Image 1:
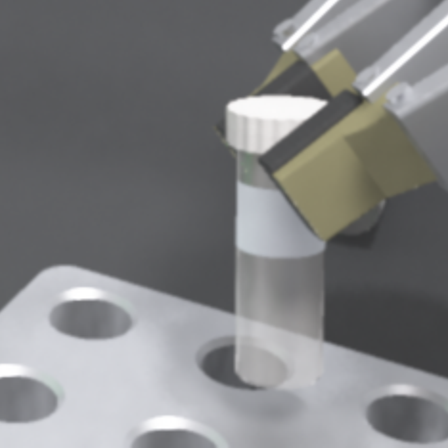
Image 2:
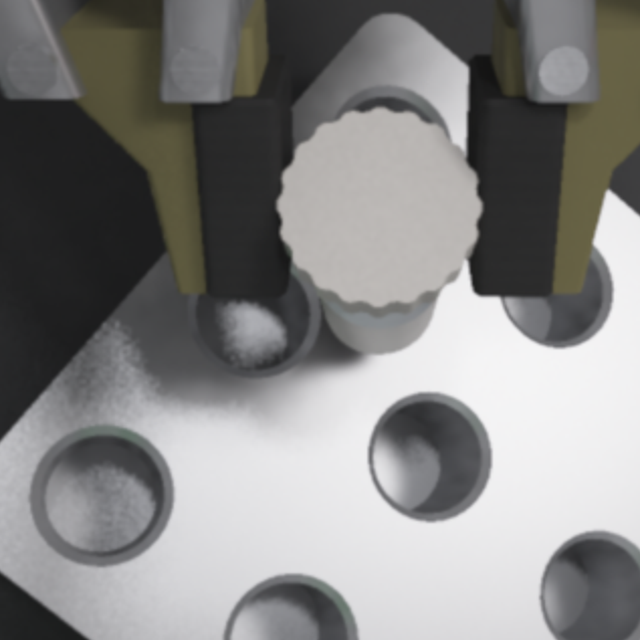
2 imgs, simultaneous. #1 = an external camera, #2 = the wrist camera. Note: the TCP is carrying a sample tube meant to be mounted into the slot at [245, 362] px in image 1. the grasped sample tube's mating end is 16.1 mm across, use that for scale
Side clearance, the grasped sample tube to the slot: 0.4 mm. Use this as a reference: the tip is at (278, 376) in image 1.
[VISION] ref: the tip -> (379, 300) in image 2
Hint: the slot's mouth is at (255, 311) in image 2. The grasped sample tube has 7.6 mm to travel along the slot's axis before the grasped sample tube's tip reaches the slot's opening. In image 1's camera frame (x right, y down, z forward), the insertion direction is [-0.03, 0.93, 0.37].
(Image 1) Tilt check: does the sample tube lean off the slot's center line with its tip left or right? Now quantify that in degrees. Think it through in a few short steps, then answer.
Tip at (278, 376)
50 mm back along its center line: (281, 116)
If it were straight, that would be at (302, 138)
The difference has a component of 22.9 px left
At about 5.54 px/mm, that's 22.9 / 5.54 = 4.1 mm
Its top leans asin(4.1 / 50) = 5° that way, so its tip points right
=> right, 5°

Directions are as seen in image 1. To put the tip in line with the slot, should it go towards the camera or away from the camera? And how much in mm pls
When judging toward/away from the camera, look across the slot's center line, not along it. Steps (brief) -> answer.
Image 1: tip at (278, 376), slot at (245, 362)
Image 2: tip at (379, 300), slot at (255, 311)
Let g be the gap along the axis, d the offset away from image 1's camera, and s the offset to the right in image 1
s ≈ 6.6 mm
In image 1 it looks -1.9 mm out along the axis: 0.85 g + 0.53 d = -1.9
In image 2 it looks 12.6 mm across the axis (right is positive): -0.95 d - 0.32 s = 12.6
Solving: g = 7.4 mm, d = -15.5 mm
=> away, 15.5 mm

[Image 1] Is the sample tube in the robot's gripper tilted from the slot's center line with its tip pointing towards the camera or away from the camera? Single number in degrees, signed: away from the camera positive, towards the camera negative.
-13

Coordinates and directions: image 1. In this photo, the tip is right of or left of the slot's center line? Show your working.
Tip at (278, 376), slot at (245, 362)
Gap along the axis ≈ 7.6 mm
Pushed straight in, it lands at (275, 410)
Its miss has a component of 34.7 px right
Scale that way ≈ 5.24 px/mm
Offset = 34.7 / 5.24 = 6.6 mm
=> right
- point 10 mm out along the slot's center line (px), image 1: (249, 318)
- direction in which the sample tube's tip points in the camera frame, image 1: [0.01, 0.99, 0.13]
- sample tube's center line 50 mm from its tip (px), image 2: (379, 210)
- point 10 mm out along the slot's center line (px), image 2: (265, 299)
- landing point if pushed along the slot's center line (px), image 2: (367, 309)
